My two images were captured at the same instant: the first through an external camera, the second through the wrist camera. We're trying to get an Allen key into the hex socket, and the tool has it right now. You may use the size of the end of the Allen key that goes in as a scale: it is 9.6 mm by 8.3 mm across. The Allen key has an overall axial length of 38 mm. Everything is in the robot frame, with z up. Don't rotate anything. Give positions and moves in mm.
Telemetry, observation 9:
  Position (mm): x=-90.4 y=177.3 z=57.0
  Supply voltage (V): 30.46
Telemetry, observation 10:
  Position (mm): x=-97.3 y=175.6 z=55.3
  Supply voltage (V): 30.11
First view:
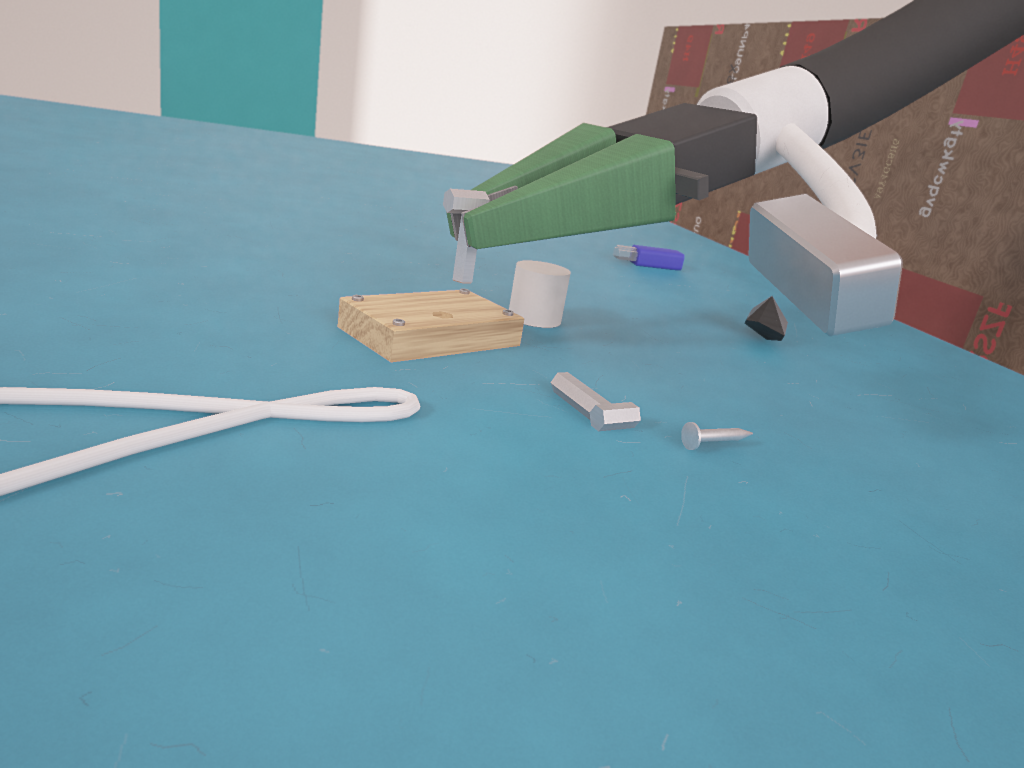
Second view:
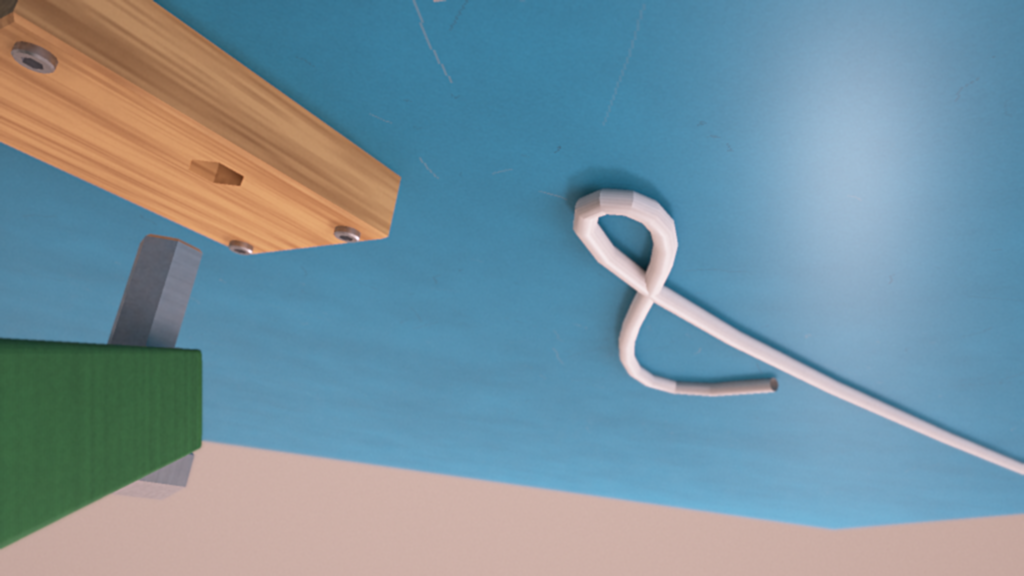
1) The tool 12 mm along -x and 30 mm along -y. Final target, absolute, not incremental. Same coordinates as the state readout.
x=-109.3 y=145.6 z=55.3
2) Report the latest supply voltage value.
30.11 V
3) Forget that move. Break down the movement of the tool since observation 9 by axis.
x=-6.9 y=-1.7 z=-1.7
